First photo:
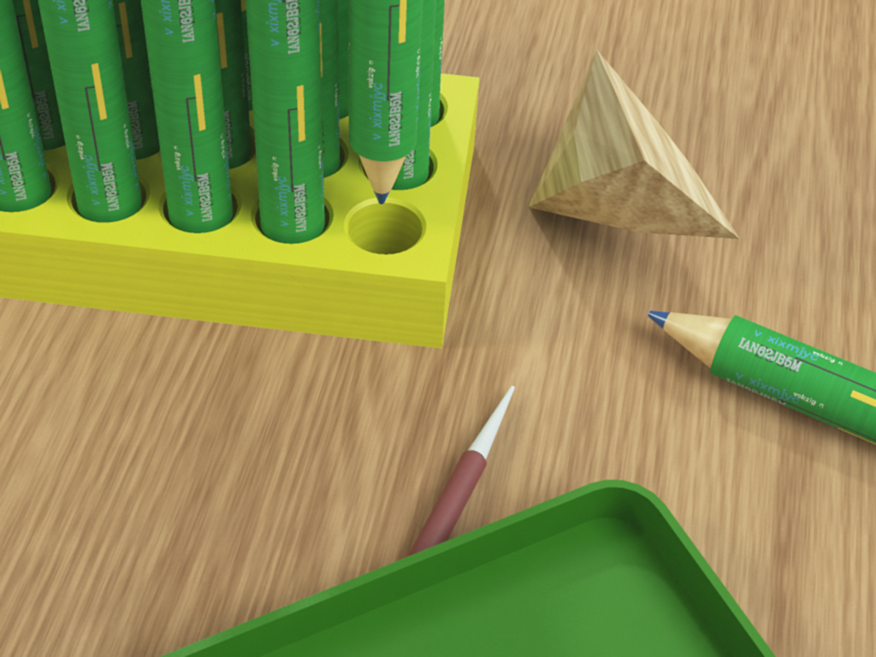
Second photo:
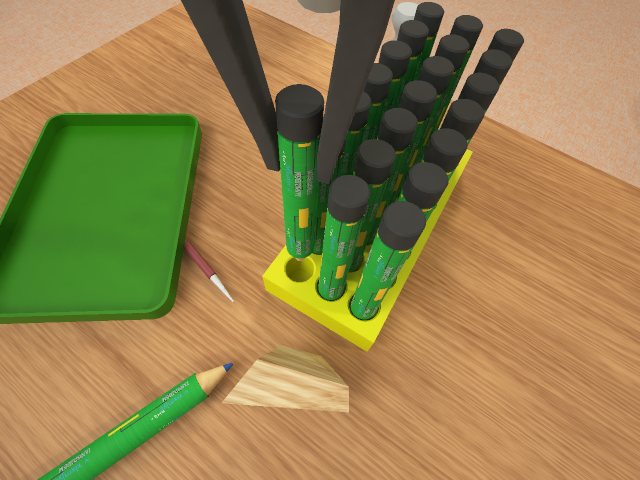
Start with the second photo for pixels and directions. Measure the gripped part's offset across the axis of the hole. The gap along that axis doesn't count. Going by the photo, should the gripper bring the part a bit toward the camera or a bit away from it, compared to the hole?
A bit toward the camera, 1 mm.
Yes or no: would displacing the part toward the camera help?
Yes
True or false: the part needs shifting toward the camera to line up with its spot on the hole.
True
